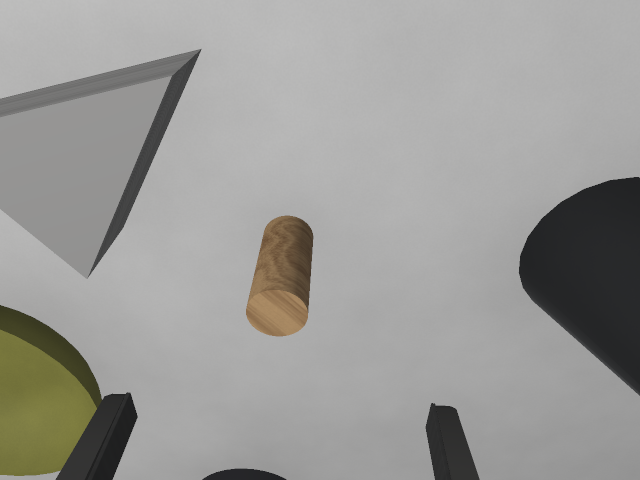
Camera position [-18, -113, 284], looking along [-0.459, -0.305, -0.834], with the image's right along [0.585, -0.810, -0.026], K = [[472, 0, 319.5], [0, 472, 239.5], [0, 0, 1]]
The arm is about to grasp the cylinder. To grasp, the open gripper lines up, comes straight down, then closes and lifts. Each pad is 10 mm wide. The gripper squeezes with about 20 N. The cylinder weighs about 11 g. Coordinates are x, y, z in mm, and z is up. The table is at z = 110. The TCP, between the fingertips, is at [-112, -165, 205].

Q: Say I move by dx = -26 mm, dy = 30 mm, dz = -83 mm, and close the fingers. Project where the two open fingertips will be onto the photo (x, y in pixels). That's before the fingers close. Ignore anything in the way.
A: [111, 239] and [298, 246]

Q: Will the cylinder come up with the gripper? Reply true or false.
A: false

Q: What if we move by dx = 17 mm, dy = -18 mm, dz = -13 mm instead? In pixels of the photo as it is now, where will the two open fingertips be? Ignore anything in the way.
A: [235, 360] and [510, 369]

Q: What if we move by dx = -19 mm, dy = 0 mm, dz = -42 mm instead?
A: [154, 332] and [371, 340]

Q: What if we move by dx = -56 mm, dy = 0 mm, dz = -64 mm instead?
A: [134, 345] and [314, 352]

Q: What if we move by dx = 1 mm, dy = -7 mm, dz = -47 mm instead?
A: [201, 297] and [422, 305]

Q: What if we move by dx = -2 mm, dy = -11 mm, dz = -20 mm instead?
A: [187, 366] and [439, 375]

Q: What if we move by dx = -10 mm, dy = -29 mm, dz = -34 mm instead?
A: [233, 371] and [453, 379]
